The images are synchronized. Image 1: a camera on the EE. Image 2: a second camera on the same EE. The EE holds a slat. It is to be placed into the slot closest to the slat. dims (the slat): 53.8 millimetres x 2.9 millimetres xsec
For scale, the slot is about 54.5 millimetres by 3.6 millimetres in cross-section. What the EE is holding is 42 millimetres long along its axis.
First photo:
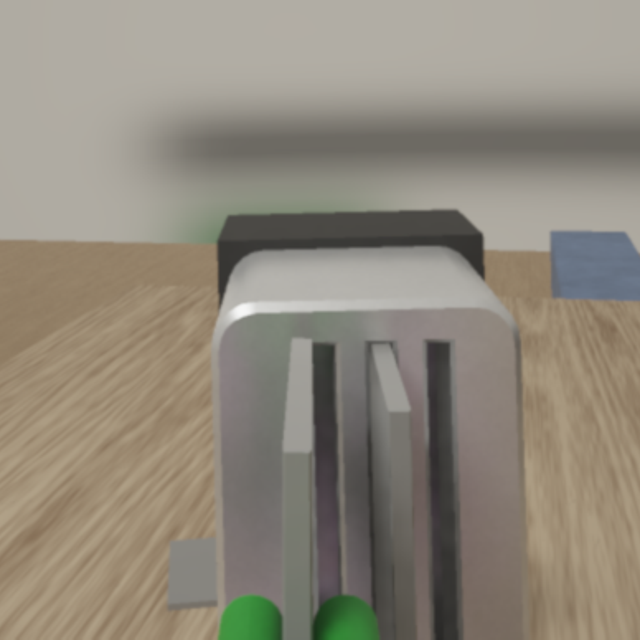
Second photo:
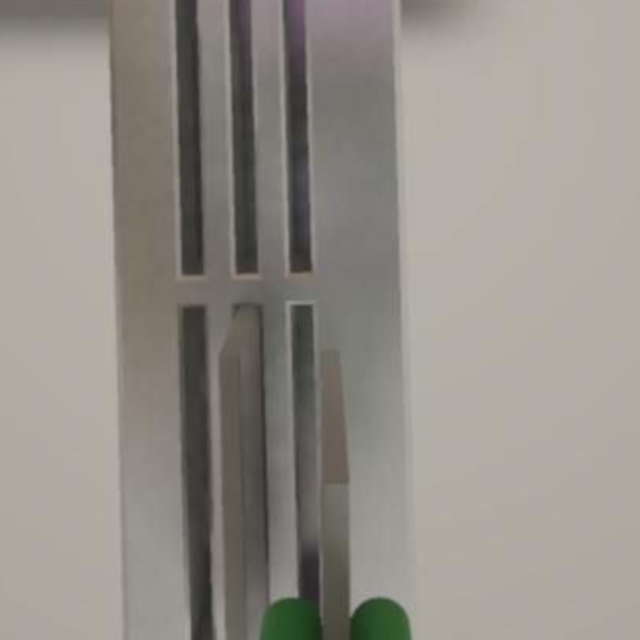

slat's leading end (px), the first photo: (302, 530)
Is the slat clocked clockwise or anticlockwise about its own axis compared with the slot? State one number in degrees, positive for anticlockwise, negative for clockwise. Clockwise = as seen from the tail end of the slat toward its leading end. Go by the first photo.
-1.3
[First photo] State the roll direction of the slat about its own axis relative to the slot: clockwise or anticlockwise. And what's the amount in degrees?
clockwise, 1.3°
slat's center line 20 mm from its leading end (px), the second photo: (333, 609)
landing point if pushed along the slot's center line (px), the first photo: (302, 502)
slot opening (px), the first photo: (328, 528)
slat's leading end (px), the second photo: (330, 527)
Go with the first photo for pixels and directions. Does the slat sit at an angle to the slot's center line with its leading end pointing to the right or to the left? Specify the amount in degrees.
right, 1.0°
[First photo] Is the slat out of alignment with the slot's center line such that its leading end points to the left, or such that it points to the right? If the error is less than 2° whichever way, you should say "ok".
ok
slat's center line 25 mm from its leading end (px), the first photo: (300, 632)
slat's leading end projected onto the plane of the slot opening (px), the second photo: (330, 501)
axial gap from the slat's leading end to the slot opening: 8 mm
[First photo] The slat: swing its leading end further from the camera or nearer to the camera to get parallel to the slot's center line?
nearer
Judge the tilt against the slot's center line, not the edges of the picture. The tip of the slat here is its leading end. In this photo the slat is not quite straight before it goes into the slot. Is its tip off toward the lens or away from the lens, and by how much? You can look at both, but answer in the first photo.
Away from the lens, 2.0°
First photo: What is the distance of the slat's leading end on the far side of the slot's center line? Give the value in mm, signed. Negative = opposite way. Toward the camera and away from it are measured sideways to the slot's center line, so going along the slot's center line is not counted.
-4
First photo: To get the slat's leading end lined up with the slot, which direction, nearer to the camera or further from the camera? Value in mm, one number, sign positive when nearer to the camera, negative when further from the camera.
-4
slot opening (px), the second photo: (305, 476)
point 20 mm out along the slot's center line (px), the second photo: (301, 540)
